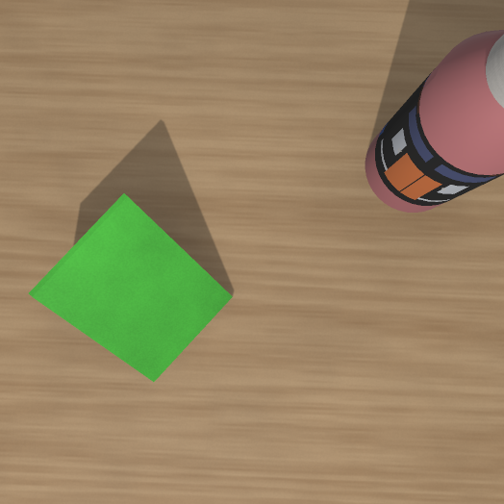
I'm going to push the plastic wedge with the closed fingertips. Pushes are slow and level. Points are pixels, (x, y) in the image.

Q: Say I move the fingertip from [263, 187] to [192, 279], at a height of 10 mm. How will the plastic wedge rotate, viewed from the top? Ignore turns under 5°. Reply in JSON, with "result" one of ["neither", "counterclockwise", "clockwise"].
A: {"result": "clockwise"}

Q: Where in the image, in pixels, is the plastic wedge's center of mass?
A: [129, 282]
